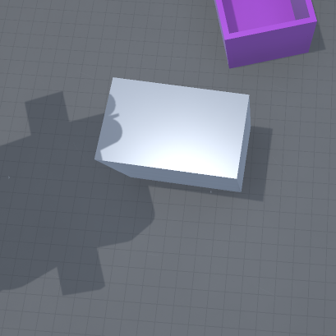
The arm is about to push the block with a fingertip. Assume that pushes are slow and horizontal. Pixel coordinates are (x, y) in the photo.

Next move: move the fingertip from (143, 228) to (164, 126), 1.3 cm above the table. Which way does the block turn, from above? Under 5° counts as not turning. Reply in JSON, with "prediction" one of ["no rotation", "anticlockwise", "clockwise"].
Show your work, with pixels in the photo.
In the photo, it goes mostly up.
The center of mass is at (183, 140). Projected to the push's height, it's at (188, 147).
The push's line passes left of the center of mass.
Pushing up, left of the center of mass, turns it clockwise.
Answer: {"prediction": "clockwise"}
